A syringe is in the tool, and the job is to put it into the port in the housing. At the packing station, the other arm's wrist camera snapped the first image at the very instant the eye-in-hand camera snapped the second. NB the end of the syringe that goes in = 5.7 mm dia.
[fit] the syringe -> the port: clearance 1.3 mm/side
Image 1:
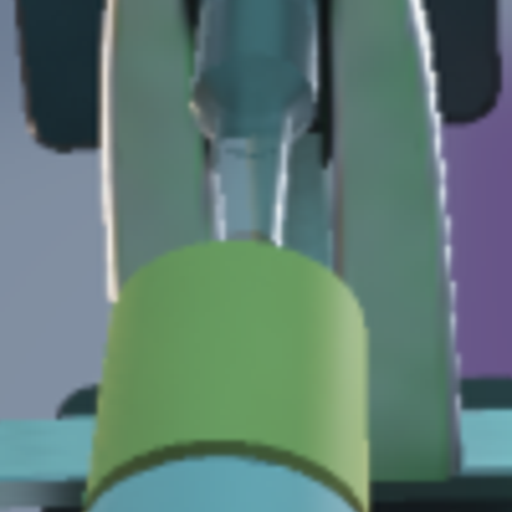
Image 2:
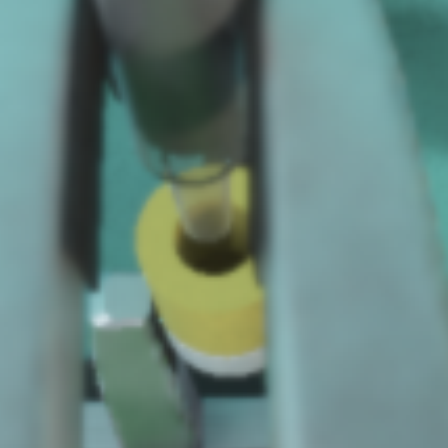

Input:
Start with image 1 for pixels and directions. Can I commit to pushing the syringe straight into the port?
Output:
Not yet. Shift the syringe 2.2 mm toward the camera. Then slide it straight in.
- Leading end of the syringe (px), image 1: (246, 254)
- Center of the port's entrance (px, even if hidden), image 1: (236, 335)
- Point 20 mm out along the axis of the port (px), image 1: (251, 136)
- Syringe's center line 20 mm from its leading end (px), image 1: (254, 82)
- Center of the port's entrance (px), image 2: (214, 237)
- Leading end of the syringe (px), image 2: (206, 218)
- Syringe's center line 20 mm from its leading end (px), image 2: (189, 114)
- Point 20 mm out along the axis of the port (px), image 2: (196, 146)
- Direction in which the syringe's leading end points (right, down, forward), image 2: [-0.06, 0.53, 0.84]
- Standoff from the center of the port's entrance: 9.8 mm
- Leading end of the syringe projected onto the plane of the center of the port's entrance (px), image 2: (215, 257)
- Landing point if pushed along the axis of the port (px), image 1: (239, 360)
